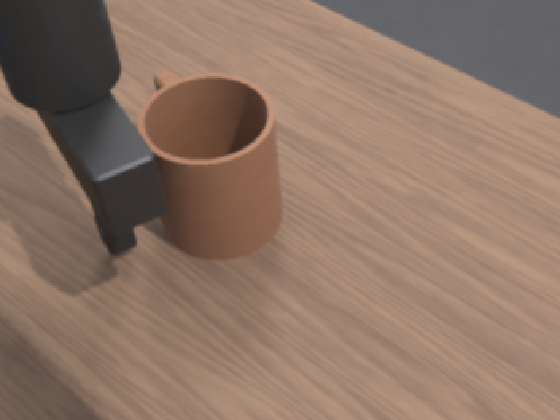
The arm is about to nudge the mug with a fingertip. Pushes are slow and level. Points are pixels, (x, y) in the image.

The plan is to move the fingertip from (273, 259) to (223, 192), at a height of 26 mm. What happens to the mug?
It slides along with almost no turn.
